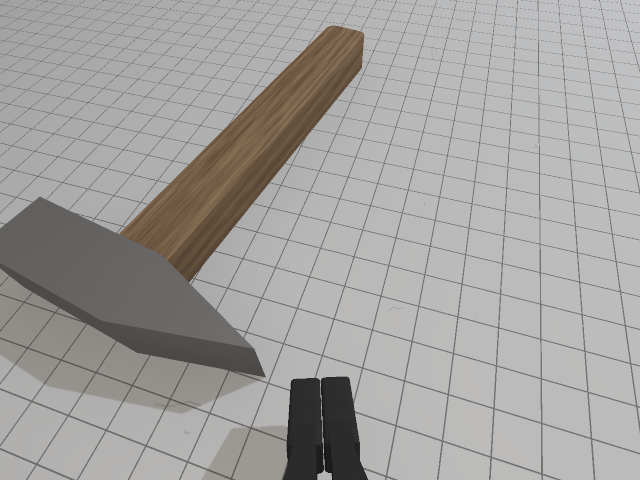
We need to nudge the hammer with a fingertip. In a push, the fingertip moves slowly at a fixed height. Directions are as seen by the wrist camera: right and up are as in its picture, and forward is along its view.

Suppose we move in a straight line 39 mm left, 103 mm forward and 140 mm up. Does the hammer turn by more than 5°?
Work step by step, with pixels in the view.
The push goes from [320, 390] to [252, 81].
In the view, it goes mostly up.
The center of mass is at [133, 264]. Projected to the push's height, it's at [129, 258].
The push's line passes right of the center of mass.
Pushing up, right of the center of mass, turns it counterclockwise.
Answer: Yes.

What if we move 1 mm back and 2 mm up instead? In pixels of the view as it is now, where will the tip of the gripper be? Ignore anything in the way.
[320, 385]

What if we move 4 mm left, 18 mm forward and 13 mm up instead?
[308, 335]

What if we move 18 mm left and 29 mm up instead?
[265, 301]

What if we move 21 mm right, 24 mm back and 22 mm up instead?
[400, 340]
